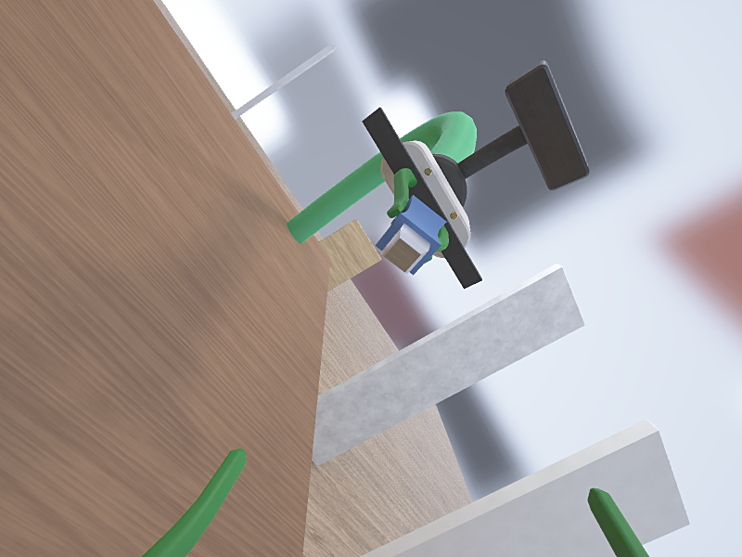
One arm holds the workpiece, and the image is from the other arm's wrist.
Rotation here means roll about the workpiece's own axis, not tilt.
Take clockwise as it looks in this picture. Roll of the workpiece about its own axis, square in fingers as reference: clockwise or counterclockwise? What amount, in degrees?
counterclockwise, 20°

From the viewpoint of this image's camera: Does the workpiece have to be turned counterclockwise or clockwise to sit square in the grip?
clockwise

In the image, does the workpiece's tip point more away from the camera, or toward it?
toward

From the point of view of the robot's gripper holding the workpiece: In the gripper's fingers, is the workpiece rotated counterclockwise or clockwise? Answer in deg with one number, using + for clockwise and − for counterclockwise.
20

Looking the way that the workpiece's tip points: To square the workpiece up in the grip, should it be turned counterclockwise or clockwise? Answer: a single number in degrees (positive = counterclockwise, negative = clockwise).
20
